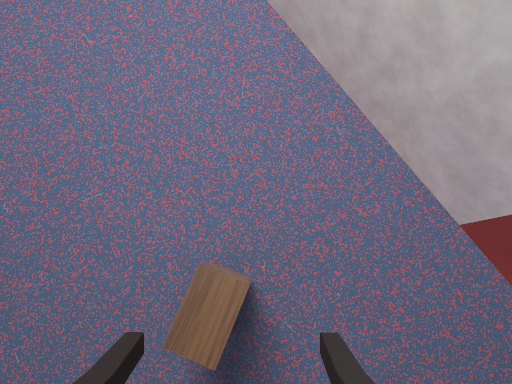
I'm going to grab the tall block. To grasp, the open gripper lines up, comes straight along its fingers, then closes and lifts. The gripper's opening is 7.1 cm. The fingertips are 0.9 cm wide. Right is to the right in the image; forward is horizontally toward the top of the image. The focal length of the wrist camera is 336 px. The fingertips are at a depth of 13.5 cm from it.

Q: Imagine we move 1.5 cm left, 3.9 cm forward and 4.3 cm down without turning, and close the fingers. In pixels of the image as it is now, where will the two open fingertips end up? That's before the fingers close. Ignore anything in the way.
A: (148, 249) and (276, 249)

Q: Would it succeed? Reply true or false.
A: false

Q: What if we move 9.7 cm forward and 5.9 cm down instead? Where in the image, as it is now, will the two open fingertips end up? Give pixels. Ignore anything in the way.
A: (185, 159) and (296, 159)

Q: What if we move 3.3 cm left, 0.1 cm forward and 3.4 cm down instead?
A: (100, 325) and (241, 325)

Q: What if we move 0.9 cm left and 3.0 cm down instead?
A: (145, 329) and (290, 329)
